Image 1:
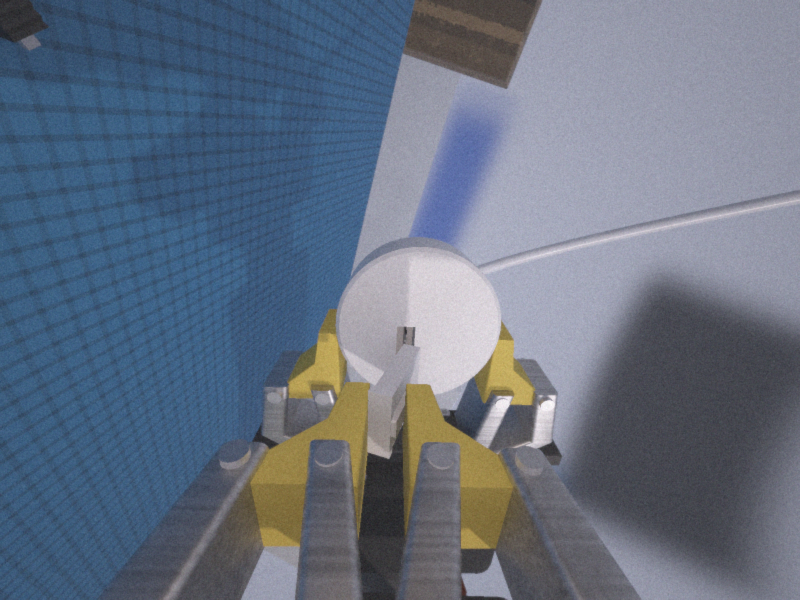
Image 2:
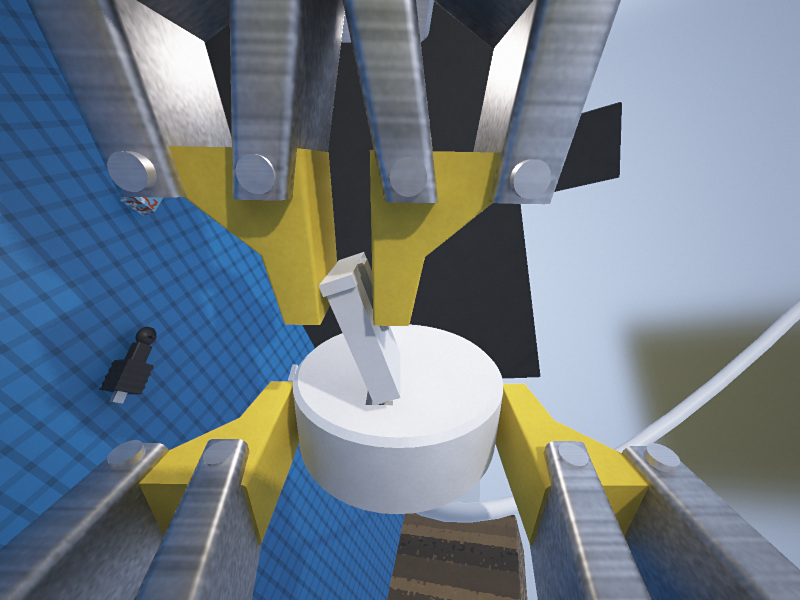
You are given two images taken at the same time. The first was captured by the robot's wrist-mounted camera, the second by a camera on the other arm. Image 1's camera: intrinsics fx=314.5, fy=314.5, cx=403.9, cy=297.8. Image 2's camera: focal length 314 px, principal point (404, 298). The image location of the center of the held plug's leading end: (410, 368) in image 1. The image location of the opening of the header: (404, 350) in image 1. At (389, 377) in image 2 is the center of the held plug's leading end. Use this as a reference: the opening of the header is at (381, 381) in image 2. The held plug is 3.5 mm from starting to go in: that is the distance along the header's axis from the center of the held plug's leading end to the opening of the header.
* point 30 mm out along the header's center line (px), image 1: (408, 423)
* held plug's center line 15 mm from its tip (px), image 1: (393, 399)
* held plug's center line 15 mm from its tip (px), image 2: (363, 313)
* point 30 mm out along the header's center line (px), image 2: (380, 244)
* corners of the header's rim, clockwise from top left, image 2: (372, 361), (394, 362), (392, 405), (365, 405)
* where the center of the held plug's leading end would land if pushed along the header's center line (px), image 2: (389, 392)
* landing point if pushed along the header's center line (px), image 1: (410, 362)
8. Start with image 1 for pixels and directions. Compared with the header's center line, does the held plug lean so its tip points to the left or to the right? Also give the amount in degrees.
19.1° right
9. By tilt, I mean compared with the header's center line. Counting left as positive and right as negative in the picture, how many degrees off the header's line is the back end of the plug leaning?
19.1°
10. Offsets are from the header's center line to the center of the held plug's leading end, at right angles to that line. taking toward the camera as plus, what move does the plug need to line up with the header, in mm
+4 mm
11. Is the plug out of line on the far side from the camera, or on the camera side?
On the far side from the camera, 4 mm.
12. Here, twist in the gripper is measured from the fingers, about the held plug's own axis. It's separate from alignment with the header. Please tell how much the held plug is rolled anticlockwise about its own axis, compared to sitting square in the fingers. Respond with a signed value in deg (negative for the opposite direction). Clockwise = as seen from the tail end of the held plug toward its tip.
0.0
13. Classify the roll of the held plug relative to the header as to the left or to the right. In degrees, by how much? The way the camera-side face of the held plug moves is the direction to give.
0.0°
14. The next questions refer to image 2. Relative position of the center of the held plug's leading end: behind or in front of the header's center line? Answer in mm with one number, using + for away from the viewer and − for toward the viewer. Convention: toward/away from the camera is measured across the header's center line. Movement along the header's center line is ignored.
-4
